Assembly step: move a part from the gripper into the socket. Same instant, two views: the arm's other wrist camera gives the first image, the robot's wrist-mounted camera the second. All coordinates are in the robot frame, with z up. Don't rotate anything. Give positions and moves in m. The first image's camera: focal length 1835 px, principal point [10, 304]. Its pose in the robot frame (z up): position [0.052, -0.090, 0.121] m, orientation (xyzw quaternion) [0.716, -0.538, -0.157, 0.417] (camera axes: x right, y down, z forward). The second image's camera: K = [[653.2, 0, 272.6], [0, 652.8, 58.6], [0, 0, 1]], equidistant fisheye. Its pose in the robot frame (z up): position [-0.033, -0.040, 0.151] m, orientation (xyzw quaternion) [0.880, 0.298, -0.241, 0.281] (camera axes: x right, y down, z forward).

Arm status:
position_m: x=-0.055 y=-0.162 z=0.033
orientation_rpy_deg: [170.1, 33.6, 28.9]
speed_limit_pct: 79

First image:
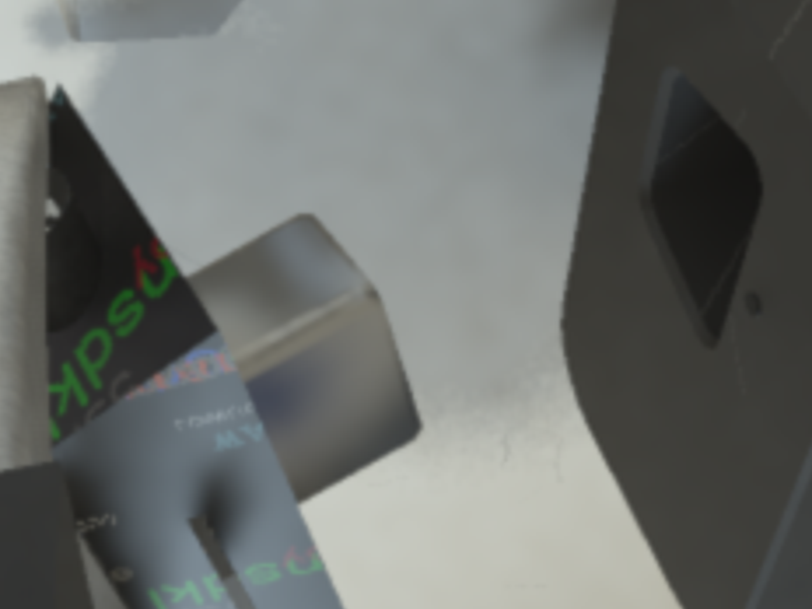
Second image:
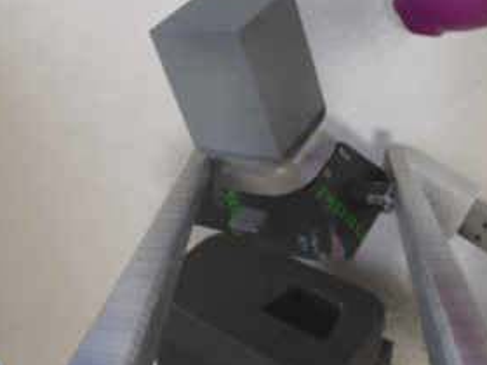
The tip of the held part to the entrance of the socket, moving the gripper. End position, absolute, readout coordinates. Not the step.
x=-0.039 y=-0.186 z=0.032
